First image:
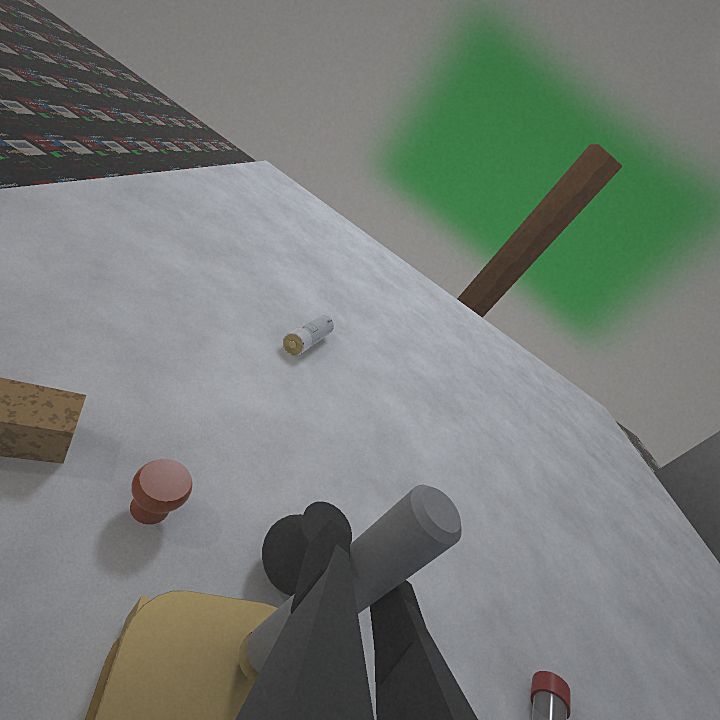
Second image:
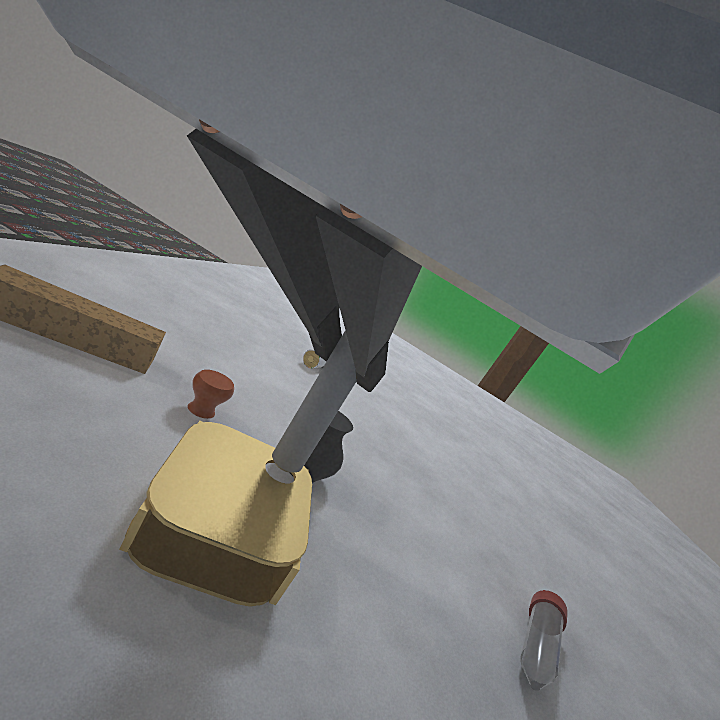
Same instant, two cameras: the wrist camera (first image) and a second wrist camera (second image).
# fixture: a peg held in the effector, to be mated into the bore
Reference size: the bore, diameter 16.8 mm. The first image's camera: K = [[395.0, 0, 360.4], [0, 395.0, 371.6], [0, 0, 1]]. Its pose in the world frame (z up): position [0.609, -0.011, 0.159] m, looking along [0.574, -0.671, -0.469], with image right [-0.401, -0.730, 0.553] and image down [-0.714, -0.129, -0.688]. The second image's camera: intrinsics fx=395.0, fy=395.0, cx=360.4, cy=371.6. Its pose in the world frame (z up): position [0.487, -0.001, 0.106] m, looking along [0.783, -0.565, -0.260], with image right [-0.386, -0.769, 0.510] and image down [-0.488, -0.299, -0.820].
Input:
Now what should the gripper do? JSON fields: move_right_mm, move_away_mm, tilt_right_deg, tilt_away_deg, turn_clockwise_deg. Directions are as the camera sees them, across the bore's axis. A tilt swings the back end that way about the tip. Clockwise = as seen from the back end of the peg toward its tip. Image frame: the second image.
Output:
{"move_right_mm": 0.0, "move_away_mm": 0.0, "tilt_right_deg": 0, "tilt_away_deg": 0, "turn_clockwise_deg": 0}
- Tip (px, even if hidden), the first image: (265, 650)
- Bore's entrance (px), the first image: (259, 654)
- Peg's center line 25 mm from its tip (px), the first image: (298, 624)
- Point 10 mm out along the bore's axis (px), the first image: (271, 645)
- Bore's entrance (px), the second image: (280, 471)
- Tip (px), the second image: (285, 463)
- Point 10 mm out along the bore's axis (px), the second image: (289, 456)
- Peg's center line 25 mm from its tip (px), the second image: (309, 424)
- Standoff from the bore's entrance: 5.1 mm
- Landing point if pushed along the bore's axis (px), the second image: (280, 471)
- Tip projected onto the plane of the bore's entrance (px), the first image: (260, 654)
